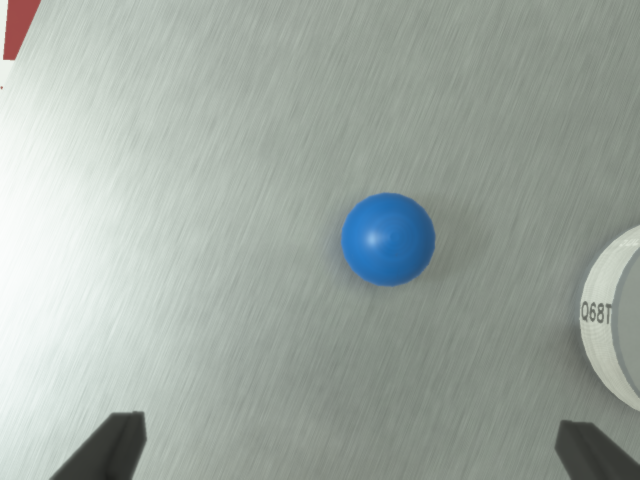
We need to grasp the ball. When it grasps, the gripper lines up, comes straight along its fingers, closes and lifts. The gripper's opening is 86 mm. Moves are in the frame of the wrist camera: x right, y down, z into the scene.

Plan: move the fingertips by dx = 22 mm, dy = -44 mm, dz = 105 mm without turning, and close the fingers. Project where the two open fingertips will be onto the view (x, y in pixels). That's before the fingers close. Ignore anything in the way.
(283, 225) and (504, 230)

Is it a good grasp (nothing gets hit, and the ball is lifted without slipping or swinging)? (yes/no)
yes
